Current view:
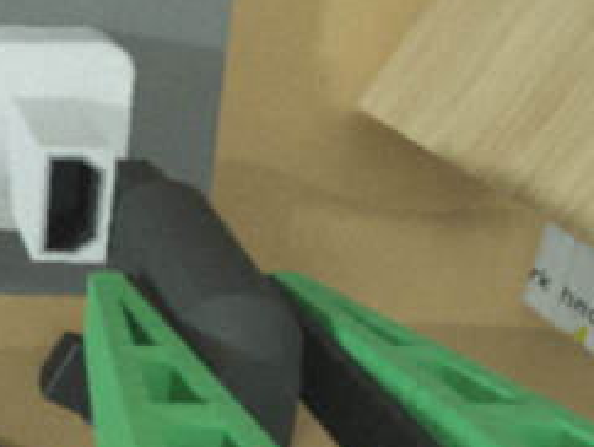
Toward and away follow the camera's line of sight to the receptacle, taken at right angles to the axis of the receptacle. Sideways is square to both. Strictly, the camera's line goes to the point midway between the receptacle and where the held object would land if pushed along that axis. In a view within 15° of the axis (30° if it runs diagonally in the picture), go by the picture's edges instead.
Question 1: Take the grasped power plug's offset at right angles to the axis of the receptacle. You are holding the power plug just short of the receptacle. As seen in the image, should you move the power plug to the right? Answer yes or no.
No

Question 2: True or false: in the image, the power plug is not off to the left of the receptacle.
True

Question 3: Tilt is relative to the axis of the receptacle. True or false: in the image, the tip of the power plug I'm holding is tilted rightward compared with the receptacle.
True

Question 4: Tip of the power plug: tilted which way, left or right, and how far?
4° to the right
